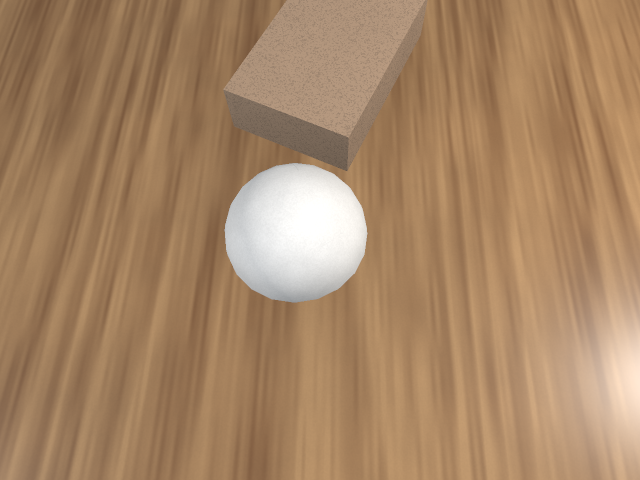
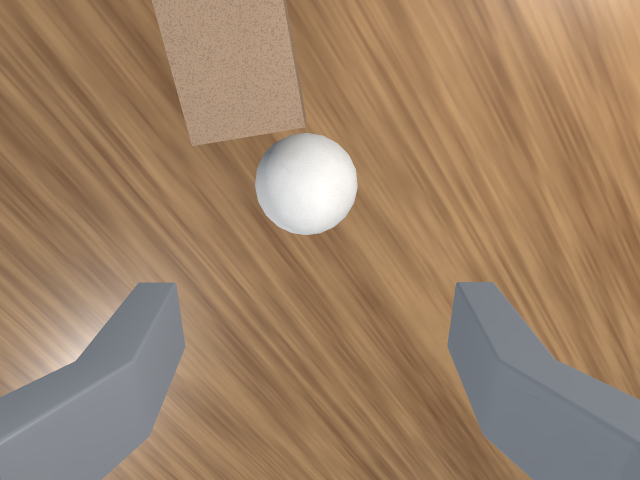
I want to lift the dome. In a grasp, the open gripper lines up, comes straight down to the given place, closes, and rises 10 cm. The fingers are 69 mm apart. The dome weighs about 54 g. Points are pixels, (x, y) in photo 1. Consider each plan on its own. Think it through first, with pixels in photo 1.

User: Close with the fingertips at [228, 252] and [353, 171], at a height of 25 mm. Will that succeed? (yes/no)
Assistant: Way in: clear.
The fingers overlap it by 10 mm from their tips.
They meet a corner or a slope.
That's too steep for friction to hold.
Answer: no

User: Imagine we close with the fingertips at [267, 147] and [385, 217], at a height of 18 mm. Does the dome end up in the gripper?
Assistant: Way in: clear.
The fingers overlap it by 14 mm from their tips.
They meet a corner or a slope.
That's too steep for friction to hold.
Answer: No
